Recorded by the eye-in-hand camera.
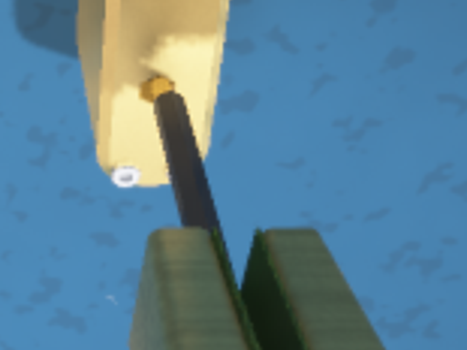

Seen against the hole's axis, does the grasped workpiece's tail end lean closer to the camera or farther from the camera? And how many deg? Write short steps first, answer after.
Leading end at (167, 101)
20 mm back along its center line: (190, 185)
If it were straight, that would be at (190, 185)
The difference has a component of 0.0 px farther from the camera
At about 4.73 px/mm, that's 0.0 / 4.73 = 0.0 mm
Its tail end leans asin(0.0 / 20) = 0° that way
Answer: 0°
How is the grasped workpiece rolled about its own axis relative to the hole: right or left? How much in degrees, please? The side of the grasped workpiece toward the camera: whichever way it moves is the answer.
Can't tell exactly from this view: probably between 13° left and 16° right. A closer look or another angle would help.
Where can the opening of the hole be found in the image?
(157, 90)
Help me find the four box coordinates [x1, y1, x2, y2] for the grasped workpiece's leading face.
[152, 89, 183, 112]
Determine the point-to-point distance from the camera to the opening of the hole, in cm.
19.3 cm
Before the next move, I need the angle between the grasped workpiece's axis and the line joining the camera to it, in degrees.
41°
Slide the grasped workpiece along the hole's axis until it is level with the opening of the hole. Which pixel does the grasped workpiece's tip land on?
(164, 86)
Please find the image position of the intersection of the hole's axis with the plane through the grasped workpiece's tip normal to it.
(161, 105)
